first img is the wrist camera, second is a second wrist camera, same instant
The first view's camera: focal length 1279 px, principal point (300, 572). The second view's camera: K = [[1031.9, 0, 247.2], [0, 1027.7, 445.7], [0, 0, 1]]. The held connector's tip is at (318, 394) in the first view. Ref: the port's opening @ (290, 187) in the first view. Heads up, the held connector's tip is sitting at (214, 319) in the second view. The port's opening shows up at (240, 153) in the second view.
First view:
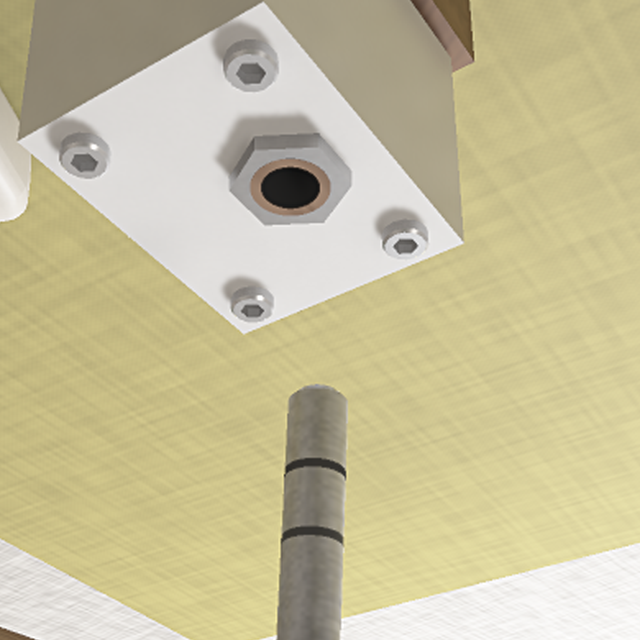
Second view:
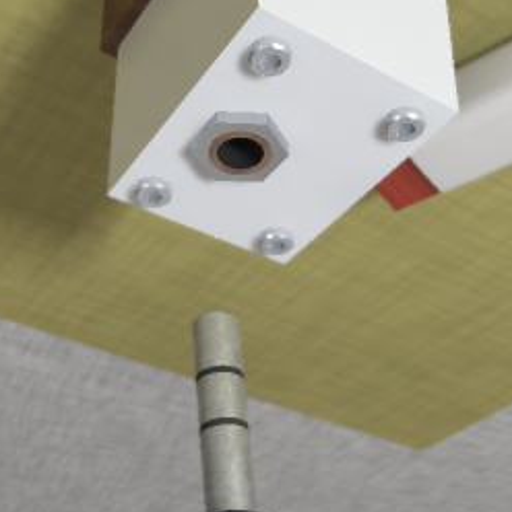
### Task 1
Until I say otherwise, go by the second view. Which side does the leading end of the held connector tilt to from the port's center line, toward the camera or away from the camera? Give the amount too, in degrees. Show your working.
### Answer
Leading end at (214, 319)
20 mm back along its center line: (226, 453)
If it were straight, that would be at (212, 453)
The difference has a component of 0.3 px away from the camera
At about 3.35 px/mm, that's 0.3 / 3.35 = 0.1 mm
Its tail end leans asin(0.1 / 20) = 0° that way
=> 0°
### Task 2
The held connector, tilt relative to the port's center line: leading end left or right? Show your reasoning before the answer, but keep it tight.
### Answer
Leading end at (214, 319)
20 mm back along its center line: (226, 453)
If it were straight, that would be at (212, 453)
The difference has a component of 13.8 px right
At about 7.91 px/mm, that's 13.8 / 7.91 = 1.7 mm
Its tail end leans asin(1.7 / 20) = 5° that way, so its leading end points left
=> Left
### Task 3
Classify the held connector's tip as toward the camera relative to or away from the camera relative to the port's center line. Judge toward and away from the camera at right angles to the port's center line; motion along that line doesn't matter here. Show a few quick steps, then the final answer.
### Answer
The second view: leading end at (214, 319), port at (240, 153)
The first view: leading end at (318, 394), port at (290, 187)
Let g be the gap along the axis, d the offset away from the second view's camera, and s the offset to the right in the second view
s ≈ -3.4 mm
In the second view it looks 21.6 mm out along the axis: 0.75 g + 0.66 d + 0.01 s = 21.6
In the first view it looks 21.0 mm out along the axis: 0.74 g - 0.28 d + 0.61 s = 21.0
Solving: g = 30.5 mm, d = -1.9 mm
=> Toward
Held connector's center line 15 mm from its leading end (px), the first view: (313, 524)
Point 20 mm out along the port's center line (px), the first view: (289, 326)
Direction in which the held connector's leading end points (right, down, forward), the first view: [0.04, -0.93, 0.36]
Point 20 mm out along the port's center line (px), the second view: (239, 263)
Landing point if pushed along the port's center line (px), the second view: (217, 144)
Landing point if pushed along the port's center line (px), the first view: (316, 173)
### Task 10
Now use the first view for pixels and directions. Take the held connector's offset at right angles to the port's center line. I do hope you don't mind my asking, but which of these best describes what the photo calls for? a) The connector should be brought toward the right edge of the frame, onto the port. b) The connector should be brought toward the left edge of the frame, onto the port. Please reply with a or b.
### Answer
b
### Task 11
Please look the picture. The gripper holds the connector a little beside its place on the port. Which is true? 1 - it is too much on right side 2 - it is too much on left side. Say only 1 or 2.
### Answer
1
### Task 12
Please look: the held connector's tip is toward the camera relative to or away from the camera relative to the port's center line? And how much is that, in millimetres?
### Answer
Toward, 2.3 mm
